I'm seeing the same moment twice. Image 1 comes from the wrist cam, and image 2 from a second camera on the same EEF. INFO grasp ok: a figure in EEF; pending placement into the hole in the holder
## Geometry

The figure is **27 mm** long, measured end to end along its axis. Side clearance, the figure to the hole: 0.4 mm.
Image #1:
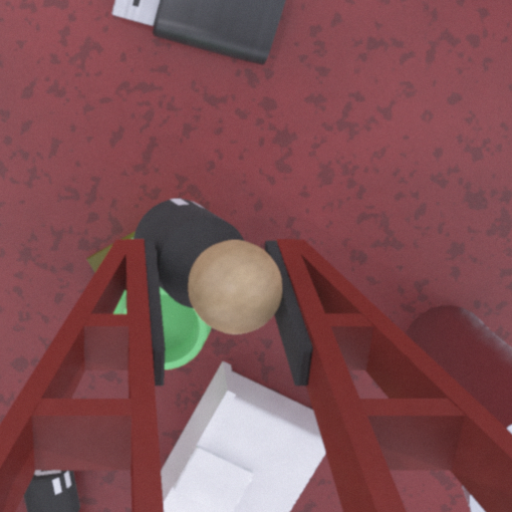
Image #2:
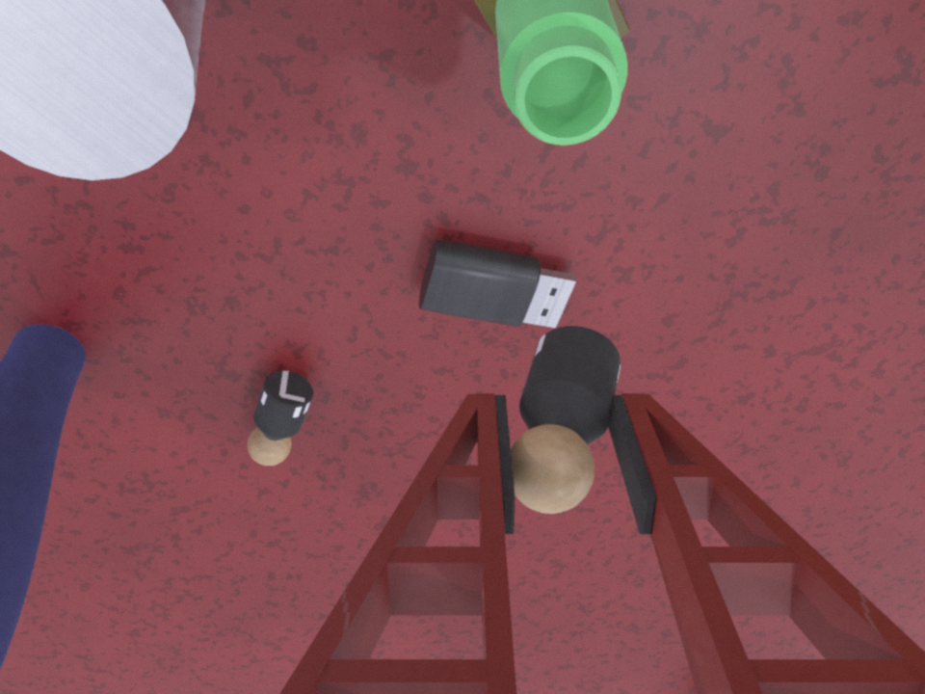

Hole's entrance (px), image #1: (163, 329)
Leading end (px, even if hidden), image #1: (173, 240)
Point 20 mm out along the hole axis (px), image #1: (171, 372)
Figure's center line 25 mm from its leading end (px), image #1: (245, 295)
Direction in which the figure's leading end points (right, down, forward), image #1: [-0.27, -0.20, 0.94]
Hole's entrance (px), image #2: (568, 98)
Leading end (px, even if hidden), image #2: (578, 356)
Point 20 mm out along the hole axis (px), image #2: (582, 167)
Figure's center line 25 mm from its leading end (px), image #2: (545, 487)
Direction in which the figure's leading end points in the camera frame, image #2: [0.27, -0.65, 0.71]
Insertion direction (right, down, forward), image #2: [0.00, -0.69, 0.73]
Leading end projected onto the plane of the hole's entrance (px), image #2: (559, 232)
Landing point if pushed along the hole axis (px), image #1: (160, 197)
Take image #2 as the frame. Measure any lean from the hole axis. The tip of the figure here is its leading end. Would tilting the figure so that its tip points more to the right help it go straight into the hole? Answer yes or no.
no
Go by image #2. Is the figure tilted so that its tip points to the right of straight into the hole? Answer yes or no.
yes
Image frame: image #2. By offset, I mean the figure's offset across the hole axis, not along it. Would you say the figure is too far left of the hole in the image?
Yes
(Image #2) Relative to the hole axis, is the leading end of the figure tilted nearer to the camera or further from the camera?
Further
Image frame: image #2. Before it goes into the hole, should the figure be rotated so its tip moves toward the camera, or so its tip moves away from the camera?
It should be rotated so its tip moves toward the camera.
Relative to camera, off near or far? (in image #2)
Far
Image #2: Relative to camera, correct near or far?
Near
